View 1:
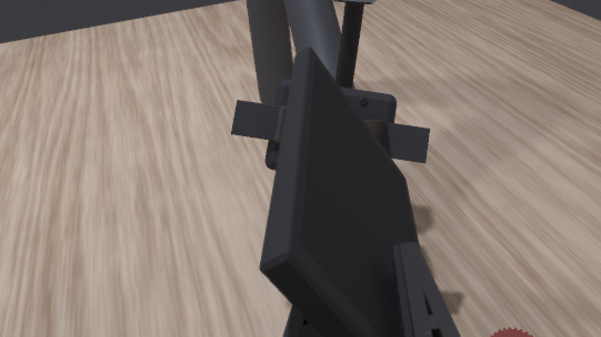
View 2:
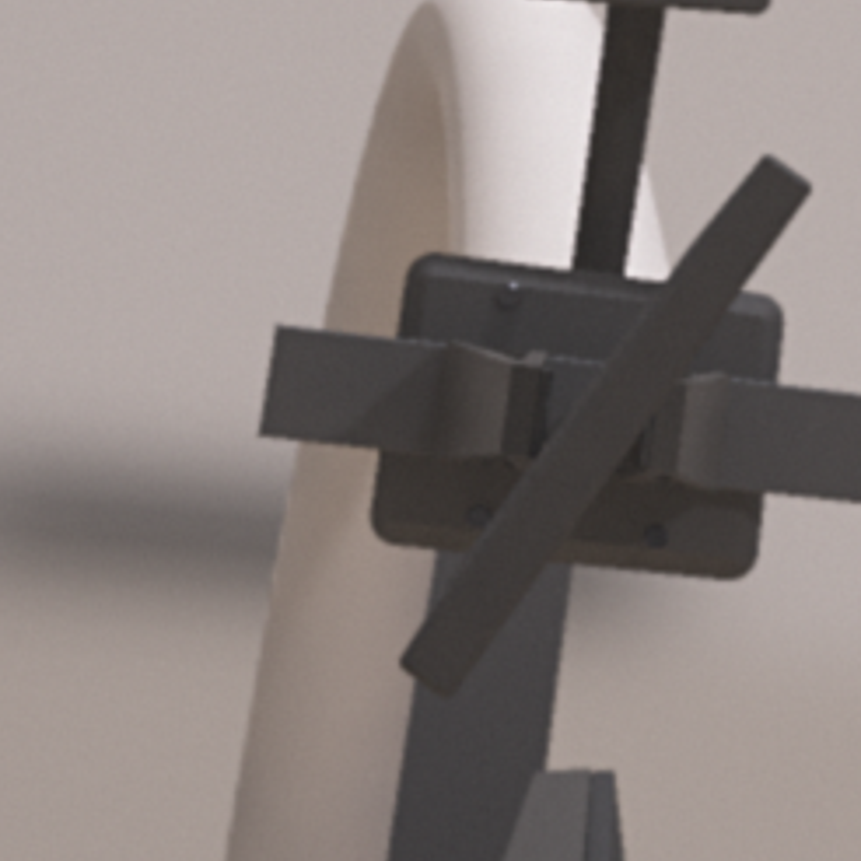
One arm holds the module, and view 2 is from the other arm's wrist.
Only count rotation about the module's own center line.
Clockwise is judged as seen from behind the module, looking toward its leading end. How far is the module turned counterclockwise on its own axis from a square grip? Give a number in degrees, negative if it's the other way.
29

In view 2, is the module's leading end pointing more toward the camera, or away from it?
Toward
